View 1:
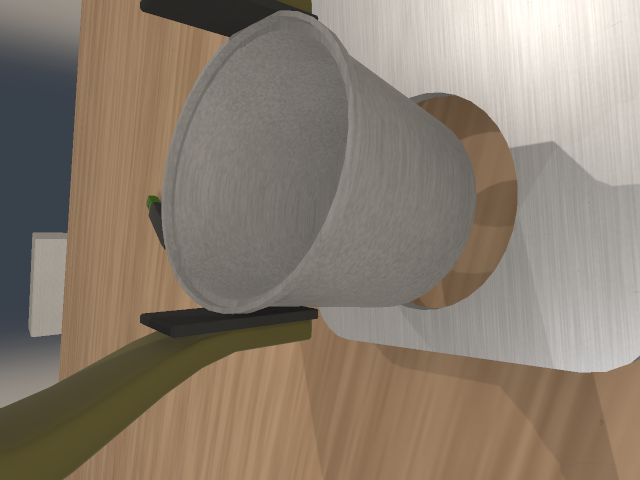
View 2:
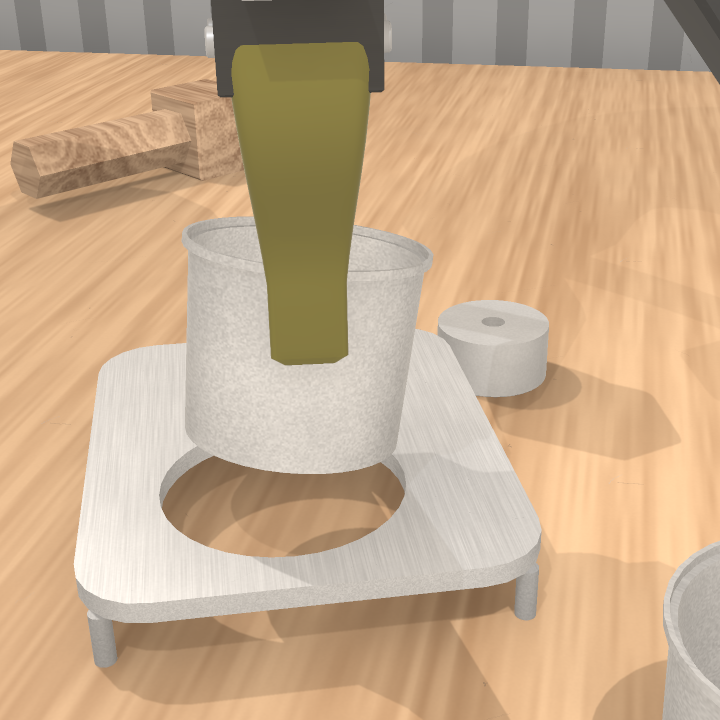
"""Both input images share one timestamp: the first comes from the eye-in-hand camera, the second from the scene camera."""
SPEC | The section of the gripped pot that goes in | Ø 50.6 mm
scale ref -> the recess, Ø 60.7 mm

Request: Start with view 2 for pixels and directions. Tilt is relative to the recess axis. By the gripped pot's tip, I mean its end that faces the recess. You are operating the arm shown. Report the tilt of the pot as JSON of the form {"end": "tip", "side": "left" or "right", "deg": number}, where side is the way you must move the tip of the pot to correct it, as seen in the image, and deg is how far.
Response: {"end": "tip", "side": "right", "deg": 7.4}
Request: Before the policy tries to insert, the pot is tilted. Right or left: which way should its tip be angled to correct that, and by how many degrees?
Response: Right, 7.4 degrees
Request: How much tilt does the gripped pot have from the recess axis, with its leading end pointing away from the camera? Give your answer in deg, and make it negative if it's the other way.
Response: -8.5
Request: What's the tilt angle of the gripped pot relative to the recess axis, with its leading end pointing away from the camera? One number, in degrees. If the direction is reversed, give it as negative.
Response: -8.5
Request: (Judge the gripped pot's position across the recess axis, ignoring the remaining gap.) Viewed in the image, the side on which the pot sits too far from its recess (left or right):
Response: Right
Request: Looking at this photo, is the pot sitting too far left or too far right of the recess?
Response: It's sitting too far right.
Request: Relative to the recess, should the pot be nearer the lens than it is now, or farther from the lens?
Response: Farther
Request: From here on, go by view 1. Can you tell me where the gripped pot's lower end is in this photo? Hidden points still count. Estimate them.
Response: (383, 208)
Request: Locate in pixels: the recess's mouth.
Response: (416, 202)
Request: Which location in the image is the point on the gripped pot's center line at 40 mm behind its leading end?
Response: (262, 169)
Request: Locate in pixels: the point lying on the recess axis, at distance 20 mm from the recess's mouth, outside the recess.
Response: (365, 198)
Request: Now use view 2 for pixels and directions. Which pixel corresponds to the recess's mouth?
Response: (283, 483)
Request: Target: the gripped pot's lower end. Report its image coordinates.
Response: (291, 431)
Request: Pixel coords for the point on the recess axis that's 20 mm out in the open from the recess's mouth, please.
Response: (279, 412)
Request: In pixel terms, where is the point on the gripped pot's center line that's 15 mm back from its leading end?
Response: (297, 371)
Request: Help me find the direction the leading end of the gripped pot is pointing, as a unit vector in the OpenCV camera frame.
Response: [-0.10, 0.95, 0.29]
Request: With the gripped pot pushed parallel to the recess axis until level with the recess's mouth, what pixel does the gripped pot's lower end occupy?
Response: (294, 488)
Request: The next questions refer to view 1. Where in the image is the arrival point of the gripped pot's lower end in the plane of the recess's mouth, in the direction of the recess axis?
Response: (423, 210)
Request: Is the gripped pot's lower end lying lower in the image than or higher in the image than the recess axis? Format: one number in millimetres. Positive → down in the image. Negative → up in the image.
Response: 2.2
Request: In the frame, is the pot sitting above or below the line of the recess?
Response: Below
